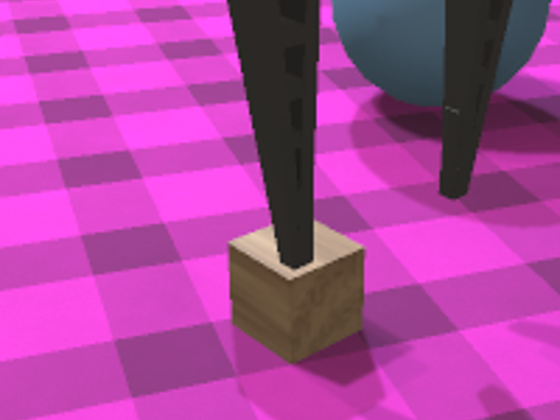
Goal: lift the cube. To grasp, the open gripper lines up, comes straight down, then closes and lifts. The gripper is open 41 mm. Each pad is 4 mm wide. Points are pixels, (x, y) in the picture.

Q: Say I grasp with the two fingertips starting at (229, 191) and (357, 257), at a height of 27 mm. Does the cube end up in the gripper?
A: No.
